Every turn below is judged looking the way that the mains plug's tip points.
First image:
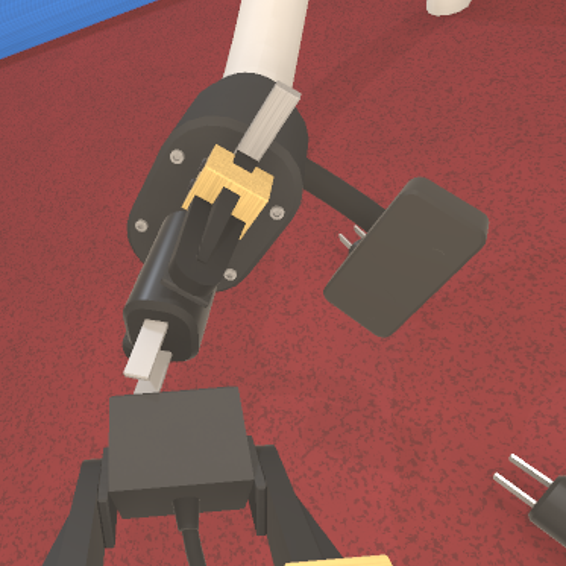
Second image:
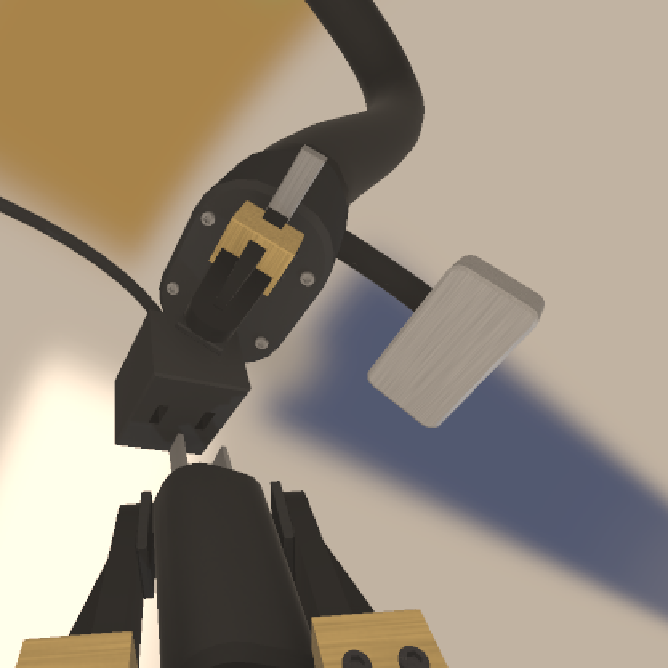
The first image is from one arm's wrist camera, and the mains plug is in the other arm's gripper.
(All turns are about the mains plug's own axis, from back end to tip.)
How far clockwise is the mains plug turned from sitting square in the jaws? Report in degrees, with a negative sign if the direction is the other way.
28

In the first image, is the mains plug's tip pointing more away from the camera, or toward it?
toward
